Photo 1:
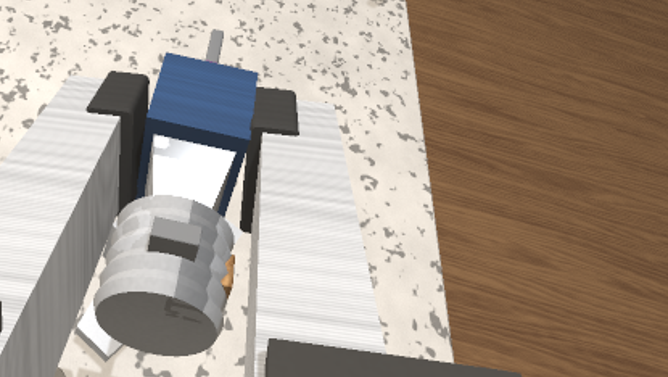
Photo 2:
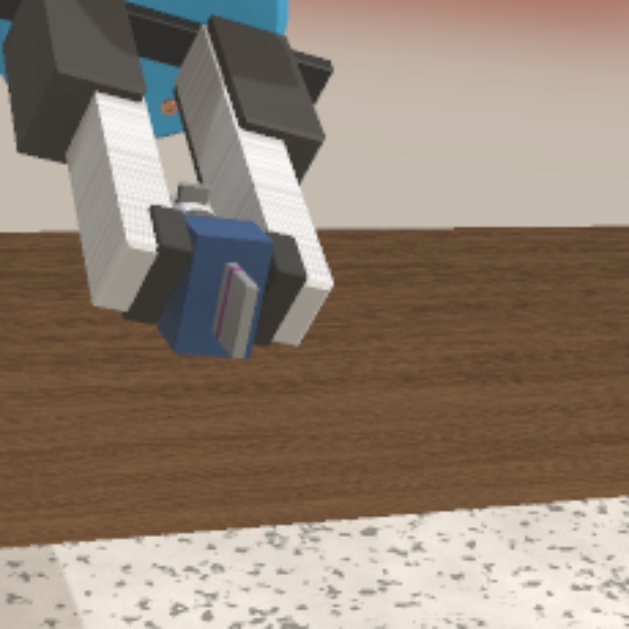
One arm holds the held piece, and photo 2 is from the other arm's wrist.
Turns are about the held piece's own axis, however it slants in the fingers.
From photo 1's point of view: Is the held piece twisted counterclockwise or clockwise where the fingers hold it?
clockwise

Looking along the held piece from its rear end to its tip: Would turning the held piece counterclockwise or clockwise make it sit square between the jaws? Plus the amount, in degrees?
7° counterclockwise

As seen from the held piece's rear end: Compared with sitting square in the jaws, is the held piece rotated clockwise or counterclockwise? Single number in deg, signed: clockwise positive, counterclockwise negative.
7
